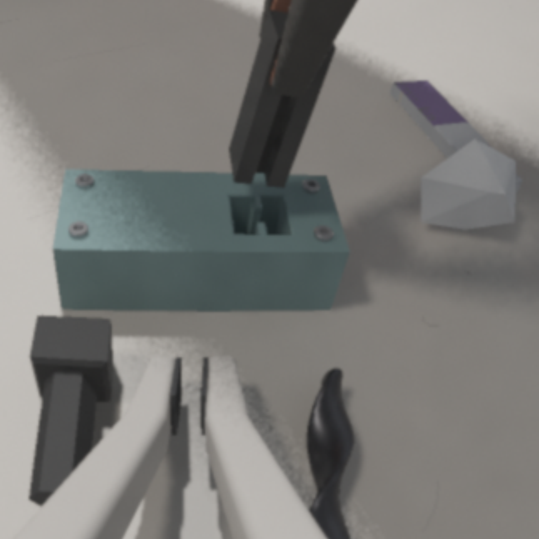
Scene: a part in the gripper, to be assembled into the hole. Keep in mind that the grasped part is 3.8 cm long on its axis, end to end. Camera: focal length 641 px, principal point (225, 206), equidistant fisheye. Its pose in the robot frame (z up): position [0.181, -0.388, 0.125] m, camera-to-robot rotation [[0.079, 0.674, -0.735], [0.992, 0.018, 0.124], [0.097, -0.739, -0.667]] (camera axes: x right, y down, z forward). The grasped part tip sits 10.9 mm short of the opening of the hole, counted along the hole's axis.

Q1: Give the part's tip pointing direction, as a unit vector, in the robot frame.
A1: [-0.03, -0.12, -0.99]
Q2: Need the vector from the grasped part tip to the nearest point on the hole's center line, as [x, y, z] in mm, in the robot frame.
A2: [4.0, 2.0, 0.0]
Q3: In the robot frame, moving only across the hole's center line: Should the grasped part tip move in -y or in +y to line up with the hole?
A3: +y
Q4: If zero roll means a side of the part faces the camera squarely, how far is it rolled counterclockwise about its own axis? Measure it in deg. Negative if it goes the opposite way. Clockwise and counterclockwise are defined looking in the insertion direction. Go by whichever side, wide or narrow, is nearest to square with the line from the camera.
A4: 19
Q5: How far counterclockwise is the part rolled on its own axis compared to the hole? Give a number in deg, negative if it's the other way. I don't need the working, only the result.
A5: 1
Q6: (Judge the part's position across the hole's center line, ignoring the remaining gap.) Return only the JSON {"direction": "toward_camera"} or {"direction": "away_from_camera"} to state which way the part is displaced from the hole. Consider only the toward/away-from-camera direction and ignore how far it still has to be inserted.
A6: {"direction": "away_from_camera"}
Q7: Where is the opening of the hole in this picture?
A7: (260, 213)
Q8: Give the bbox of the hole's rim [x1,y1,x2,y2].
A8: [229, 194, 291, 234]
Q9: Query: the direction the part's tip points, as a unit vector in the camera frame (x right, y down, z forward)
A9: [-0.22, 0.71, 0.67]
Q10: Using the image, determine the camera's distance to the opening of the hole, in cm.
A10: 15.5 cm
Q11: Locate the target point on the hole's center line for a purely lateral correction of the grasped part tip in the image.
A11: (266, 179)
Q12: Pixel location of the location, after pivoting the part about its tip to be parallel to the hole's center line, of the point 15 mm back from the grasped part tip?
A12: (264, 115)
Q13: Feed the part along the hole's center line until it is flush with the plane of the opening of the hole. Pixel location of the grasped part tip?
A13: (250, 202)
